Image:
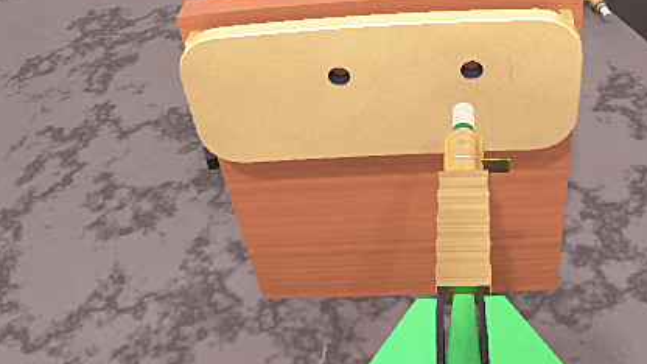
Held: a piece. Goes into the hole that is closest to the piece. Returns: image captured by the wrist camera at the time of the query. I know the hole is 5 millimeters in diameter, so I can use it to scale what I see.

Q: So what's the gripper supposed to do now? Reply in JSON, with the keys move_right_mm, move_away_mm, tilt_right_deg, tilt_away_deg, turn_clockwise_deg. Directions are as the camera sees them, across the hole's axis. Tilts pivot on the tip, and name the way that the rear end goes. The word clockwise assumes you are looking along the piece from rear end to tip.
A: {"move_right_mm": 2.6, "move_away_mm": -0.5, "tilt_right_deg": 2, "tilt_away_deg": -4, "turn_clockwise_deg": 0}
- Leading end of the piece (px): (463, 110)
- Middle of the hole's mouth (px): (471, 70)
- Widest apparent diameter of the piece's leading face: 21 px
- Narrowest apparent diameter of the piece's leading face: 16 px
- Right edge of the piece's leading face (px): (473, 109)
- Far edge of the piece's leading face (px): (463, 118)
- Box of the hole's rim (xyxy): [461, 61, 482, 78]
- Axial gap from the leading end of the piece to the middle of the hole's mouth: 15.4 mm
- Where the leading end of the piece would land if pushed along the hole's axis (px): (461, 72)
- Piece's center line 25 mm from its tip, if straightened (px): (466, 183)
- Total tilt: 4°
